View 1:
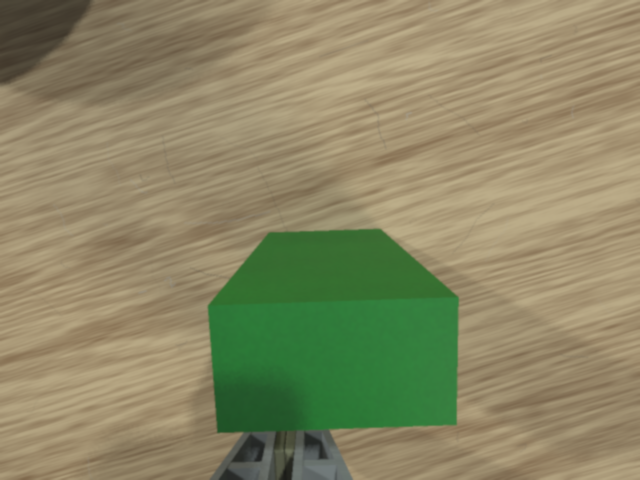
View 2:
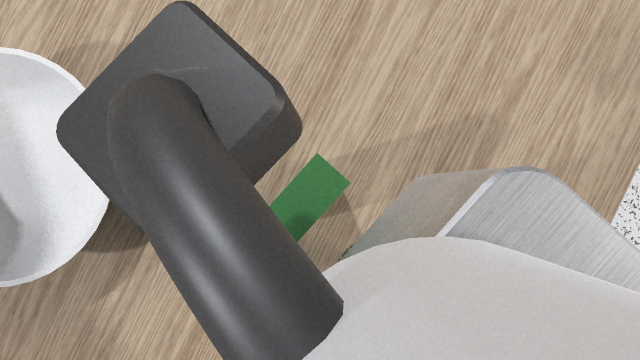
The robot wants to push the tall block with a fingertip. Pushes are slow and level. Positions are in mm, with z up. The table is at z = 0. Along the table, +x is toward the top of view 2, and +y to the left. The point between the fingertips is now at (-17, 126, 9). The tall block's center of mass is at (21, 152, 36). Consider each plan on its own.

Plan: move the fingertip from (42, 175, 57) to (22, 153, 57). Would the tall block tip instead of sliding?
Yes.

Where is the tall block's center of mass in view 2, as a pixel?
(309, 195)

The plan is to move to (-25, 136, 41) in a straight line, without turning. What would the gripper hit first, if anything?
Nothing

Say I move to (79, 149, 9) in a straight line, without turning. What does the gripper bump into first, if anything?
The tall block
